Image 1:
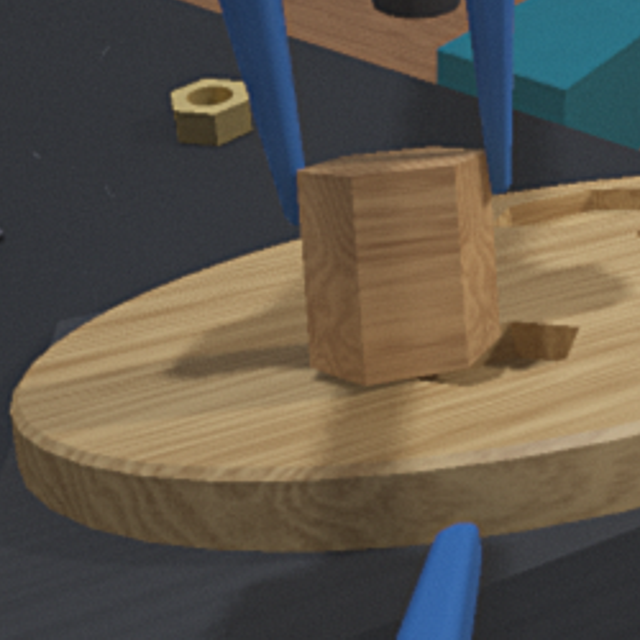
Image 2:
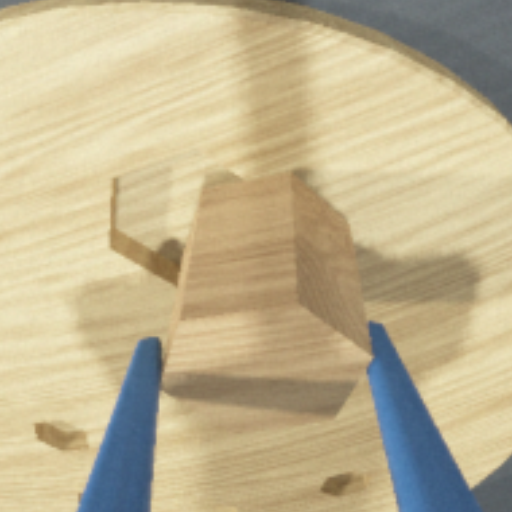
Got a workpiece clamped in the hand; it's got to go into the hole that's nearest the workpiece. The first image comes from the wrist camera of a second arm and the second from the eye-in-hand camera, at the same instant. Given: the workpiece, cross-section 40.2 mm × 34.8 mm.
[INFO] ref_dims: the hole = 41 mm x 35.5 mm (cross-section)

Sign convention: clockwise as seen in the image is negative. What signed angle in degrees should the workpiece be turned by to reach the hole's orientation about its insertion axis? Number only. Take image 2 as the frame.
6.9

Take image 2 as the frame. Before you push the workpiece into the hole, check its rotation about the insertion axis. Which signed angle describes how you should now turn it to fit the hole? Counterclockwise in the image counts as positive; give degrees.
+6.9°

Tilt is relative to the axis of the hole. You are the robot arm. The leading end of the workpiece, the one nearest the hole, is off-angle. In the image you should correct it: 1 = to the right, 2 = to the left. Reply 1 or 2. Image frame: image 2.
2

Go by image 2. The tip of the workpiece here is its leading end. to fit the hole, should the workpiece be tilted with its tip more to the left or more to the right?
left

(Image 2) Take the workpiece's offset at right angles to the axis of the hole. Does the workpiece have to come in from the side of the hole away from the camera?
Yes

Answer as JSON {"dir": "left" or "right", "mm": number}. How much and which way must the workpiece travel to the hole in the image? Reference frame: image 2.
{"dir": "left", "mm": 18.1}

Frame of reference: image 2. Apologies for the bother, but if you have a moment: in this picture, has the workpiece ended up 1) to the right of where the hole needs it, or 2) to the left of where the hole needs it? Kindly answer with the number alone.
1
